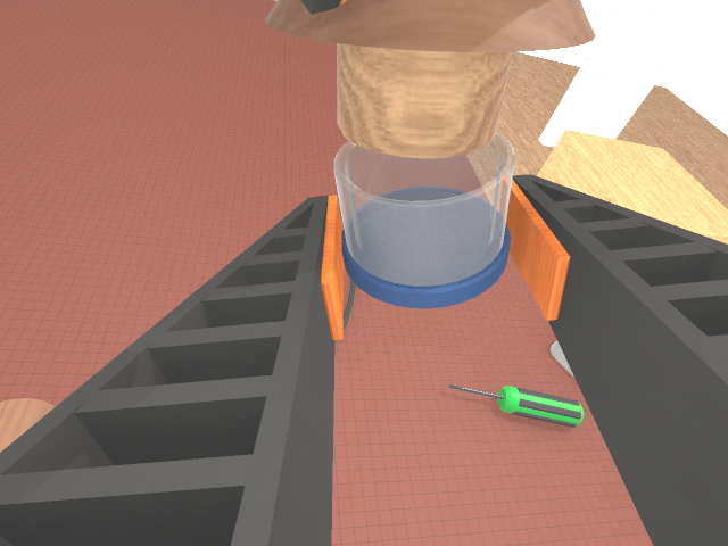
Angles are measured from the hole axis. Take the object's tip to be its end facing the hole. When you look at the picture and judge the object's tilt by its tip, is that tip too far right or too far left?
The tip is too far left.

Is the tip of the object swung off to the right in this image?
No.

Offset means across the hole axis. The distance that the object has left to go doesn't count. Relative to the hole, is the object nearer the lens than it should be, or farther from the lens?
Farther

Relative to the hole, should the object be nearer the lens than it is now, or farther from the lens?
Nearer

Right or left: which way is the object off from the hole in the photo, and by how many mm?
Left, 1.1 mm

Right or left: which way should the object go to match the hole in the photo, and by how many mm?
Right, 1.1 mm

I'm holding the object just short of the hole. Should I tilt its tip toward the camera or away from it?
Away from the camera.
